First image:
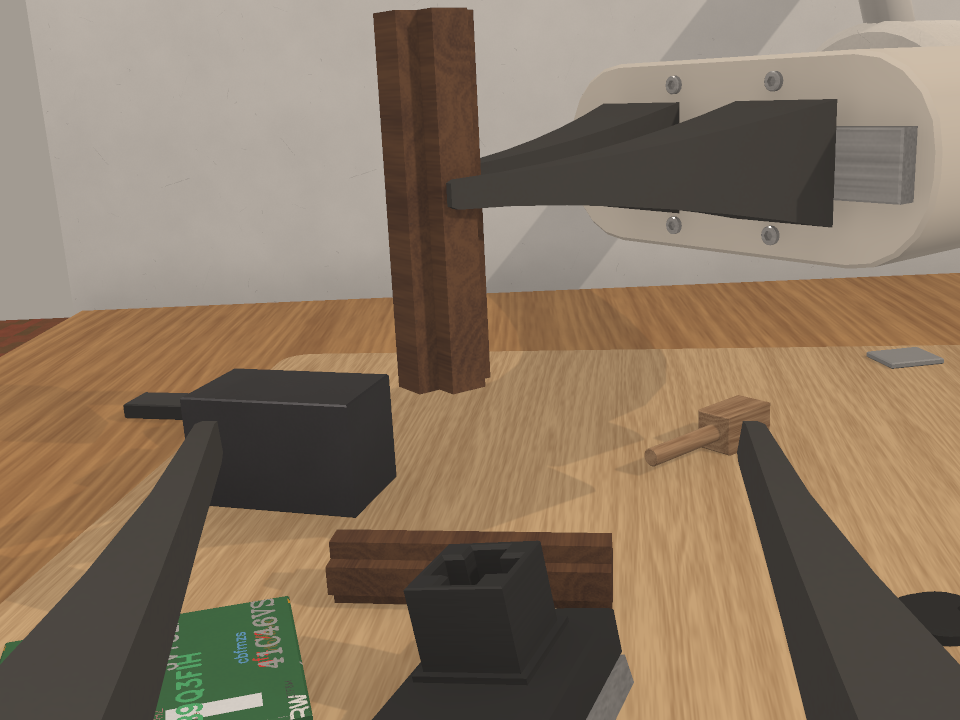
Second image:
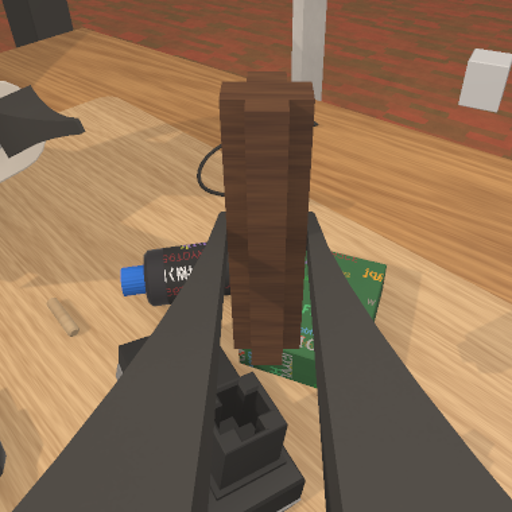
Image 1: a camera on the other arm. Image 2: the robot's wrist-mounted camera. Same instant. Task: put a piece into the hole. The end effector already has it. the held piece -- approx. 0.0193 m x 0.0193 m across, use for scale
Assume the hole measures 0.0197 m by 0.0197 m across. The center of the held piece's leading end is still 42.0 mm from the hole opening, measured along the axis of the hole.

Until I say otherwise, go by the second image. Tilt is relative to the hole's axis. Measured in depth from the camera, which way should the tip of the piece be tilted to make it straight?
Toward the camera

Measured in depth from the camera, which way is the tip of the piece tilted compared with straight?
Away from the camera

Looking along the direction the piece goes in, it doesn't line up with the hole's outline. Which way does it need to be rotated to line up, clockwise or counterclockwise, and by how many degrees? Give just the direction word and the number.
counterclockwise 31

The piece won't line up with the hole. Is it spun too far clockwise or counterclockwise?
It's spun 31° too far clockwise.

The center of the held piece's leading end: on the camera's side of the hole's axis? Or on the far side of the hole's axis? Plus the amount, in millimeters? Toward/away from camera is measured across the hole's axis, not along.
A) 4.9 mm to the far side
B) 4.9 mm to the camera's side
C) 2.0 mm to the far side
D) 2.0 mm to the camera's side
B

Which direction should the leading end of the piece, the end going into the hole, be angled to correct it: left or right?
left
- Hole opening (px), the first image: (473,563)
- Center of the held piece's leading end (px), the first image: (445,382)
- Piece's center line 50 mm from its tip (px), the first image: (432,159)
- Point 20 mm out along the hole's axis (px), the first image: (454,482)
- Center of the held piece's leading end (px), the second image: (266,336)
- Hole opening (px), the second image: (240,409)
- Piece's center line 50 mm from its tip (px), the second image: (266,205)
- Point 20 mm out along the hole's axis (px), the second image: (247,370)
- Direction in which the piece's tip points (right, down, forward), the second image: [0.00, 0.81, 0.58]
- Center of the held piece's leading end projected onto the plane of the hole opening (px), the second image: (249,424)
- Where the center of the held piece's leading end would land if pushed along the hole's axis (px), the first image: (483,552)

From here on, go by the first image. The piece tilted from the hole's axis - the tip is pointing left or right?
Left
